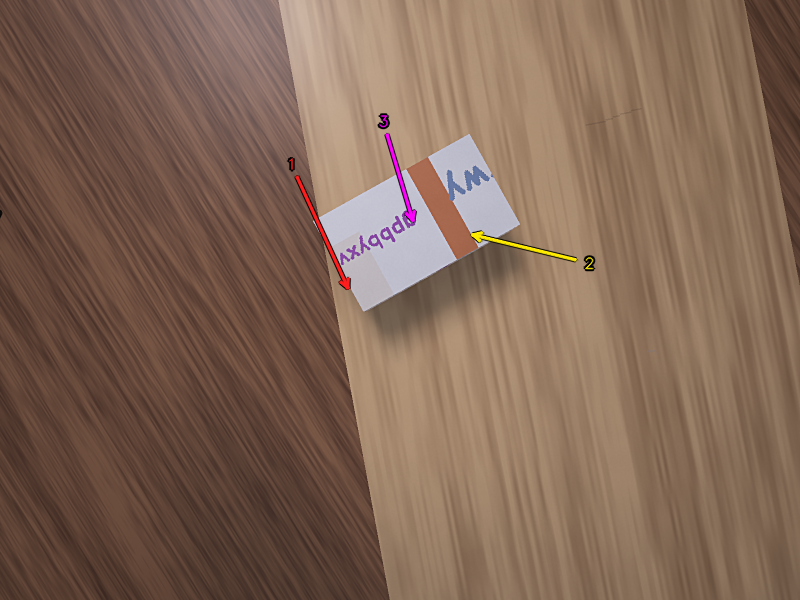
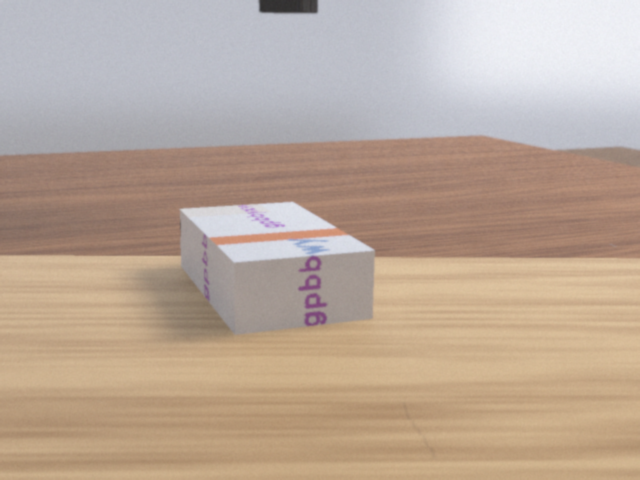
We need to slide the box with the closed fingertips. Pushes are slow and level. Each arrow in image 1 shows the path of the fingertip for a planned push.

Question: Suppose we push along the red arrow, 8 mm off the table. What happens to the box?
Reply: It slides, and turns counterclockwise by about 40° (seen from above).
